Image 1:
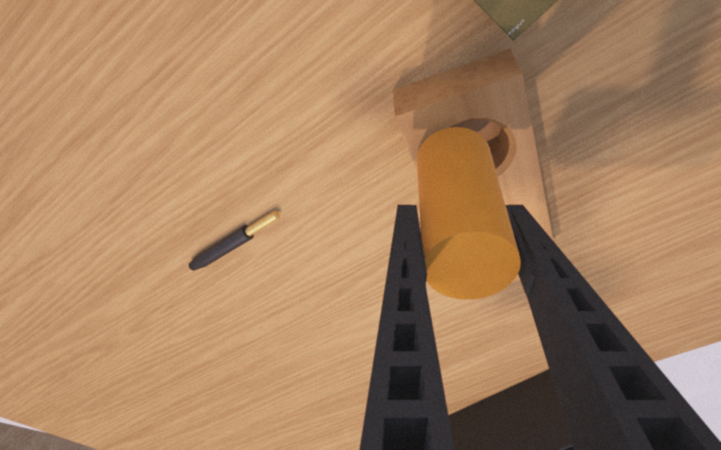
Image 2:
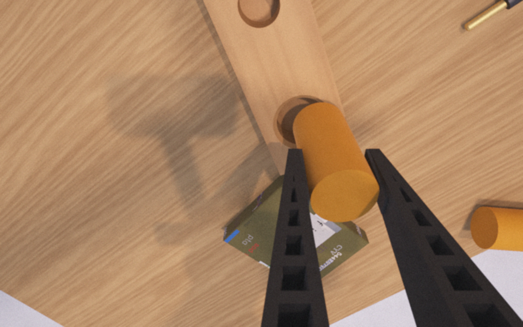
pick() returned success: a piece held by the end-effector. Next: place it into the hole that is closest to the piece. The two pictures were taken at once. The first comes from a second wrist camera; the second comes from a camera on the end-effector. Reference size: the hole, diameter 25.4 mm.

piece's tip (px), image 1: (453, 159)
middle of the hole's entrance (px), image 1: (473, 154)
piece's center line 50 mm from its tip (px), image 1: (470, 261)
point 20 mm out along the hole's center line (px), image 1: (483, 191)
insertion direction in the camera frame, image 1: [0.00, -0.70, 0.71]
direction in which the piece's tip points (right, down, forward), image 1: [0.05, -0.64, 0.76]
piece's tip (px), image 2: (318, 126)
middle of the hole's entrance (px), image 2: (302, 123)
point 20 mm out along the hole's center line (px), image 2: (307, 142)
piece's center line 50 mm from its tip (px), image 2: (343, 193)
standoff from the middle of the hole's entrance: 3.2 mm
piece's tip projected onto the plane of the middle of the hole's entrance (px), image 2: (317, 123)
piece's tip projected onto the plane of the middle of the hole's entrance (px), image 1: (452, 154)

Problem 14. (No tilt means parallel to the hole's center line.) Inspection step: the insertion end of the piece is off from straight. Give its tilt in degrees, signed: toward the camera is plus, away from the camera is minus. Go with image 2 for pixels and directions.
5°

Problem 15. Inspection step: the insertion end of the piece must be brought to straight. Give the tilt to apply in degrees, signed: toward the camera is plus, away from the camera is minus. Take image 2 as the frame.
-5°

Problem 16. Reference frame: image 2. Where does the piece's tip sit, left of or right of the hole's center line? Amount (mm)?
right, 7.1 mm

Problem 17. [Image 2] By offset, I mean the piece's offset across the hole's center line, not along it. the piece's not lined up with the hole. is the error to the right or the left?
to the right

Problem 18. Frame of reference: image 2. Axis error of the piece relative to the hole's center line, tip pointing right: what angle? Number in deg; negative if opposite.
-1

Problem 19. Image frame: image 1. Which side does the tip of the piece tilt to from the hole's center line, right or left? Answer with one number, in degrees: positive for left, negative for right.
-1
